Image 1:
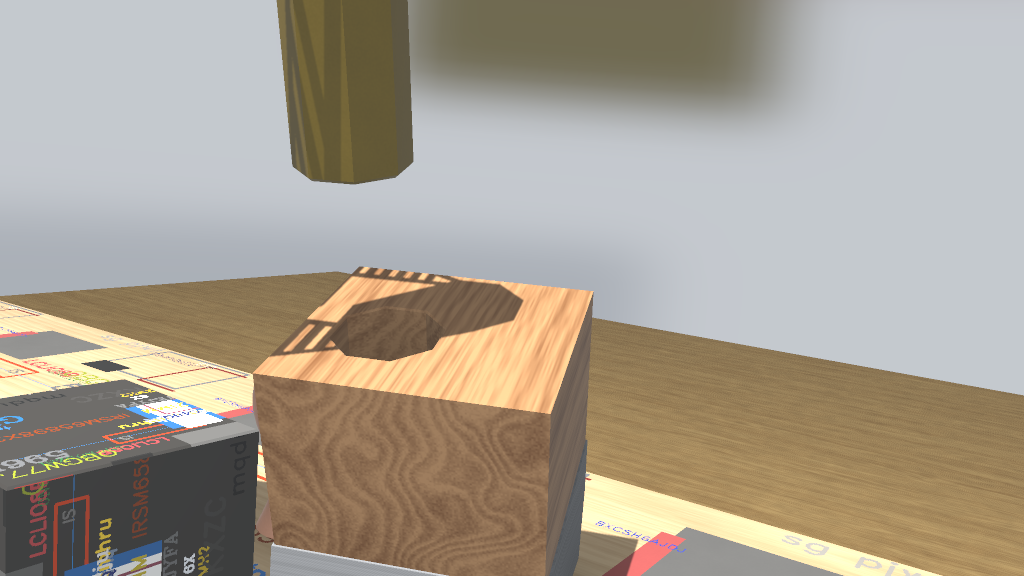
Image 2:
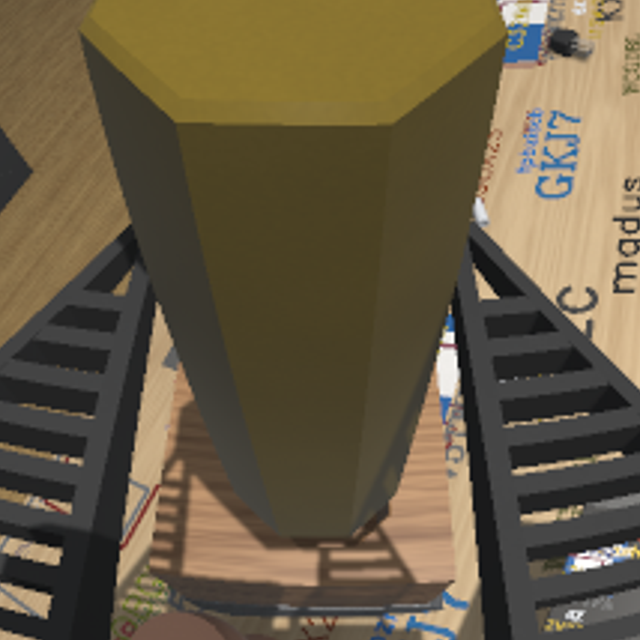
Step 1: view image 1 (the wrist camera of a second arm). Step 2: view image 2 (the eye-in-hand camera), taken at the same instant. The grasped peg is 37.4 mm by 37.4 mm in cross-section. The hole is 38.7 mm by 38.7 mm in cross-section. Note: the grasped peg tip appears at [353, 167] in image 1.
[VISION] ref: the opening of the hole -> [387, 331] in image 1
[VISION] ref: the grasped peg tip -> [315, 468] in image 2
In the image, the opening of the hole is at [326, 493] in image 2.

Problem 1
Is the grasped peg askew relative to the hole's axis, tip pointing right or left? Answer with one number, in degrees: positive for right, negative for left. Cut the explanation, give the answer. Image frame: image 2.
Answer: 0.0
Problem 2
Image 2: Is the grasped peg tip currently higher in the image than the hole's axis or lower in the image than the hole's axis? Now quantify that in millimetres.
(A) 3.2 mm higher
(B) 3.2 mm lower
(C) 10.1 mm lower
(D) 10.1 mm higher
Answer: C
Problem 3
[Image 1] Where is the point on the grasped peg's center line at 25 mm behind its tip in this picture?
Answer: [349, 93]
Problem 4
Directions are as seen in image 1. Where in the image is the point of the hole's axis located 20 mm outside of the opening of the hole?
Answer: [385, 281]
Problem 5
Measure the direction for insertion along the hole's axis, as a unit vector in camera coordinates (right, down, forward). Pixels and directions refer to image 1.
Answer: [-0.01, 0.91, 0.41]
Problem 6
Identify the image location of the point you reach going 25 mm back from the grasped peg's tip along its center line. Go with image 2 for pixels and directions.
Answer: [313, 435]
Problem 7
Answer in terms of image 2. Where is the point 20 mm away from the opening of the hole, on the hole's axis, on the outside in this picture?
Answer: [326, 476]
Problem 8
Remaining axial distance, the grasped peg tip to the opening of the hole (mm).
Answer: 60.5 mm
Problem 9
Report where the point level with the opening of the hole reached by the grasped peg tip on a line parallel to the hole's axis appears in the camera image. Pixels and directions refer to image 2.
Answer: [318, 520]
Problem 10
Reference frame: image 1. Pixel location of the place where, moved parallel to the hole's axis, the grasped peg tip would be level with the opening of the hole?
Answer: [364, 325]
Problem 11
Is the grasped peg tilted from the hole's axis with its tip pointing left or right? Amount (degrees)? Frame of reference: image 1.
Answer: 0.0 degrees
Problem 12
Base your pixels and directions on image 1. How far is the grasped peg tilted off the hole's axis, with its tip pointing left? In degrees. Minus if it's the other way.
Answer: 0.0
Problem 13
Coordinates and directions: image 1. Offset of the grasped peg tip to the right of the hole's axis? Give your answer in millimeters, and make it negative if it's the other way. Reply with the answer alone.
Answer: -8.4
